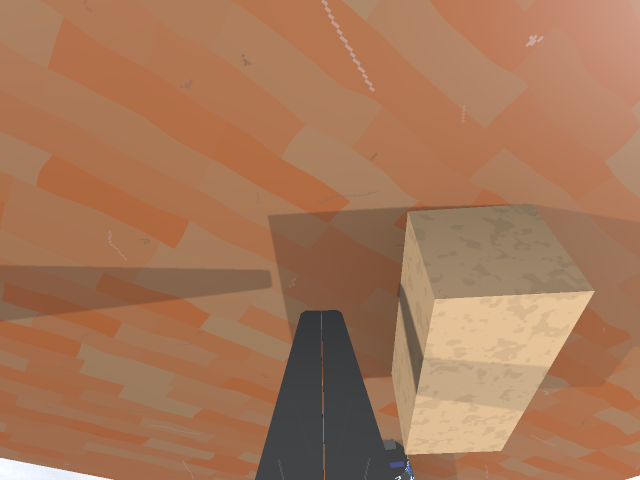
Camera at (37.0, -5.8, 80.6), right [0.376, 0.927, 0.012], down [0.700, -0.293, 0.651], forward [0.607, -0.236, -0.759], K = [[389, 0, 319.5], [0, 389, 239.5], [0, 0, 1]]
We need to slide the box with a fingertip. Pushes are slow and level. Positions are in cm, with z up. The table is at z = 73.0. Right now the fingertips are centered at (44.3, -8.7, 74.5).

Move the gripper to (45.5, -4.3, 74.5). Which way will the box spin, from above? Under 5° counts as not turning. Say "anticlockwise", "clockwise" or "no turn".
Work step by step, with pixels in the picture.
The push goes from (321, 317) to (505, 300).
In the picture, it goes mostly right.
The center of mass is at (460, 345).
The push's line passes above the center of mass.
Pushing right, above the center of mass, turns it clockwise.
Answer: clockwise
